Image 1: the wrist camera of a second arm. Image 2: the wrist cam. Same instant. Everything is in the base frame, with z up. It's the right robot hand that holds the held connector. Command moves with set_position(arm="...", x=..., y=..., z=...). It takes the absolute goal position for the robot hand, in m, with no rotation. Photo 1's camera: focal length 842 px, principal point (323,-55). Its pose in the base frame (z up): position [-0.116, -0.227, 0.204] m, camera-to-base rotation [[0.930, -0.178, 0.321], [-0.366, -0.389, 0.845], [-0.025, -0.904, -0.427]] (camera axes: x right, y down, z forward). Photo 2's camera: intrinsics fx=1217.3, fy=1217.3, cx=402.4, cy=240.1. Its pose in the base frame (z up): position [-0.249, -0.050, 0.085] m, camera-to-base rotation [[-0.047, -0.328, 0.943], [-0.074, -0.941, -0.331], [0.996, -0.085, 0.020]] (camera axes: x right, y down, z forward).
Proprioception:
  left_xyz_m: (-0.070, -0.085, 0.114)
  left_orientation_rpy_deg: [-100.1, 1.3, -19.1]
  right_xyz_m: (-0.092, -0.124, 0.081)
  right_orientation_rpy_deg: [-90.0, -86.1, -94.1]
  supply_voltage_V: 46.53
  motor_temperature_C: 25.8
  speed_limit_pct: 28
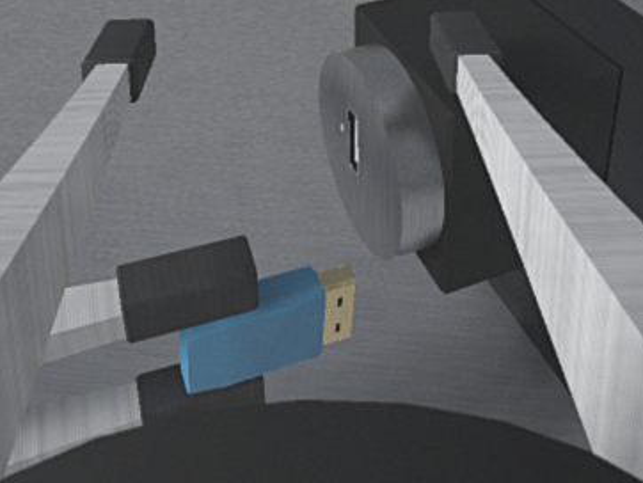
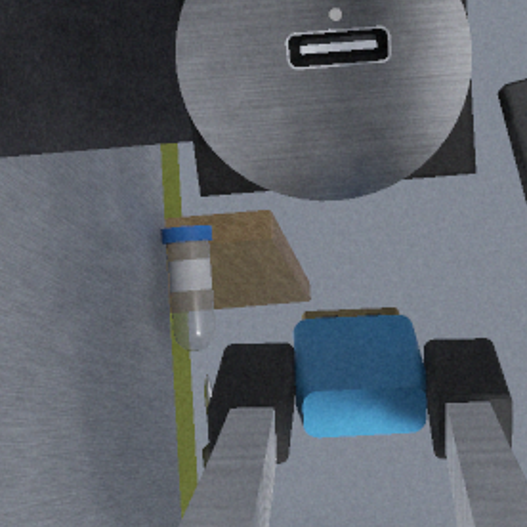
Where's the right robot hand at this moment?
(-0.092, -0.124, 0.081)
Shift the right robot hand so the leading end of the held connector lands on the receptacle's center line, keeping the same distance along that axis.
set_position(arm="right", x=-0.092, y=-0.084, z=0.083)
